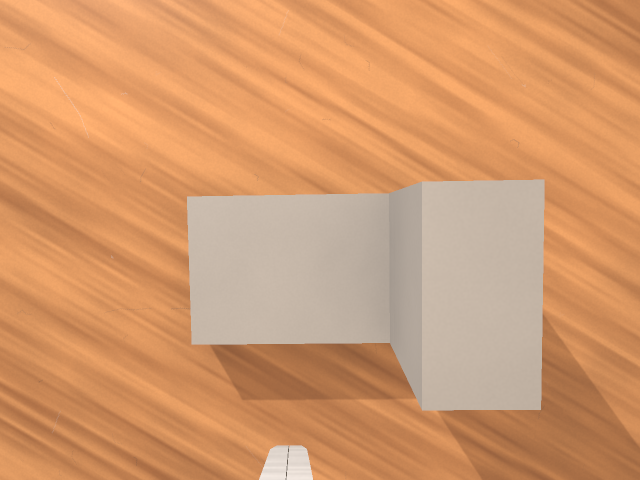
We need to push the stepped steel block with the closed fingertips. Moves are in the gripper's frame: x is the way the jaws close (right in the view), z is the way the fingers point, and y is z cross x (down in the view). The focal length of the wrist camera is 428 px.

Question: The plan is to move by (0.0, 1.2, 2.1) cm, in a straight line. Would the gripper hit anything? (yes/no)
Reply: no

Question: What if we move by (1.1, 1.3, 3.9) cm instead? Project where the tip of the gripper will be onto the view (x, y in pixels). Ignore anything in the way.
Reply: (333, 365)
